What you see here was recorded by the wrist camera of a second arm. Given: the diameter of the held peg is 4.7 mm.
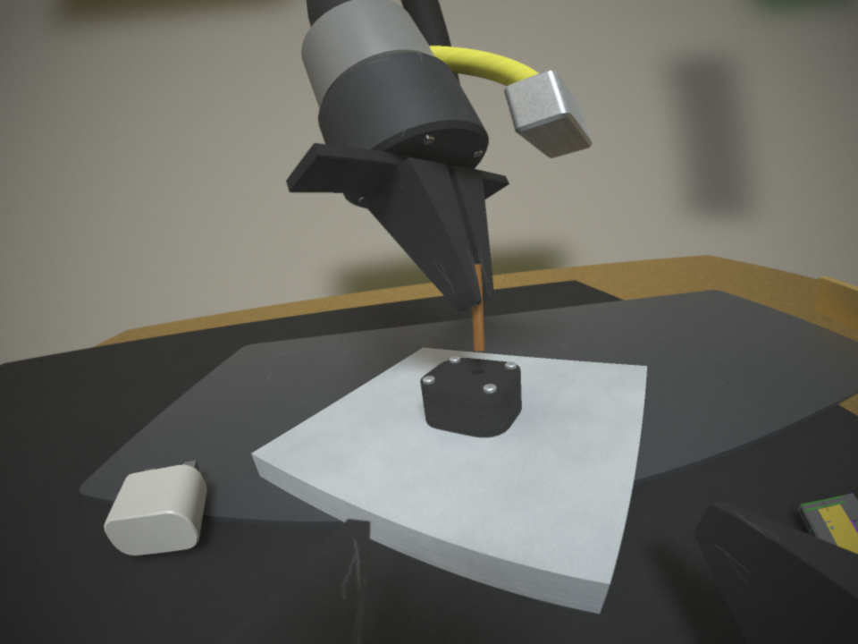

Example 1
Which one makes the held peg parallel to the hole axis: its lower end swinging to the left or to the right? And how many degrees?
2.6° right

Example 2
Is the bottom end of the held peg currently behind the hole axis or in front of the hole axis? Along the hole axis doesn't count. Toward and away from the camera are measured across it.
Behind

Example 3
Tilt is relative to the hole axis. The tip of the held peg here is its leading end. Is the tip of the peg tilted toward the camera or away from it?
toward

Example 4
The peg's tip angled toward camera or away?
toward

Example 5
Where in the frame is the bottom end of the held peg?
[479, 349]

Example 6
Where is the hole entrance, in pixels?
[477, 371]

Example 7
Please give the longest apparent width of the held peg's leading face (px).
11

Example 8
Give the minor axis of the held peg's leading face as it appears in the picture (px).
3

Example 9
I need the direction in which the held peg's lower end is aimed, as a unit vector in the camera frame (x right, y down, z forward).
[0.07, 0.98, 0.20]

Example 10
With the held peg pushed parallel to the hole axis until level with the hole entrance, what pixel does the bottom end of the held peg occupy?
[480, 369]
